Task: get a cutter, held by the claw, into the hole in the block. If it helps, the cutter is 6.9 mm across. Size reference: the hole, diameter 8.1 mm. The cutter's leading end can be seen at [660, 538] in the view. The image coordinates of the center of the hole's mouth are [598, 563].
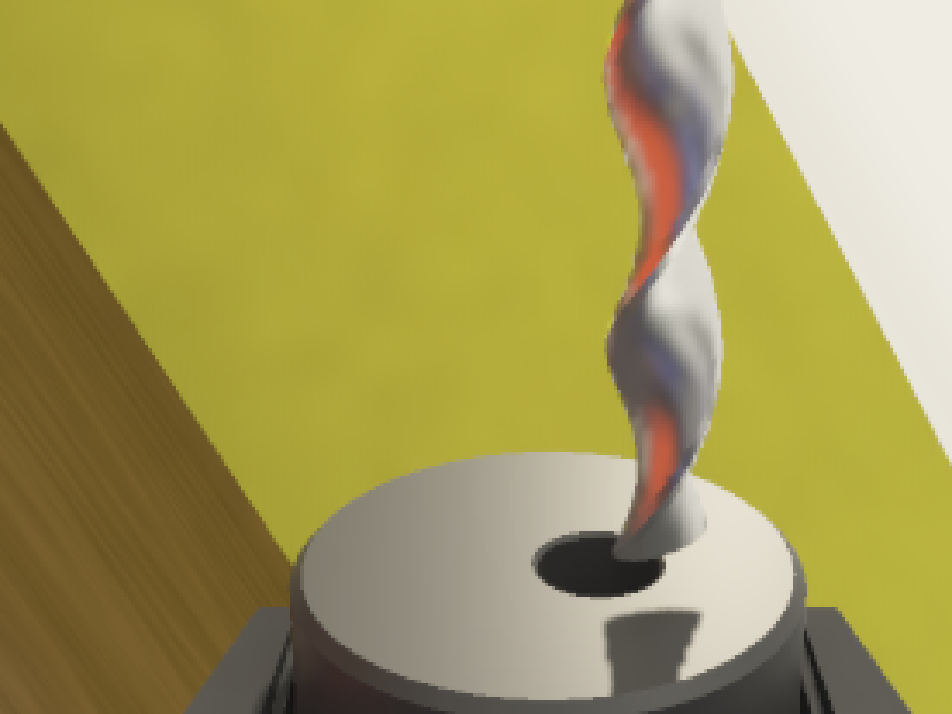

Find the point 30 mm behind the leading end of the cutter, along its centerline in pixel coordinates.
[667, 108]
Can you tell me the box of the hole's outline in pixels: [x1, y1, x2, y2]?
[537, 533, 660, 594]
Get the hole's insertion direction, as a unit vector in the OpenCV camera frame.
[0.00, 0.96, 0.29]
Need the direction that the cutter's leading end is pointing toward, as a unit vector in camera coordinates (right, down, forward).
[0.02, 0.87, 0.50]
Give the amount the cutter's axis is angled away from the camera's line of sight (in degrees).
49 degrees
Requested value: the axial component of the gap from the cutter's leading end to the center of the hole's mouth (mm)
3 mm
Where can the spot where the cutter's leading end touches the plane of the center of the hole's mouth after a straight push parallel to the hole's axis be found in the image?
[659, 577]
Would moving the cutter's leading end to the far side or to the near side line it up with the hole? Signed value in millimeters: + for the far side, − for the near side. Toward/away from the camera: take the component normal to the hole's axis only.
2
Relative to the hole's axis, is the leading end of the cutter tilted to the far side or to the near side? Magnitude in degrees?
far side, 13 degrees
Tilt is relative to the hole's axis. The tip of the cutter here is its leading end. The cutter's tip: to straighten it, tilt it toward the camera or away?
Toward, by 13°.
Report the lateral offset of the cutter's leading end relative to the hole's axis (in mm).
4 mm
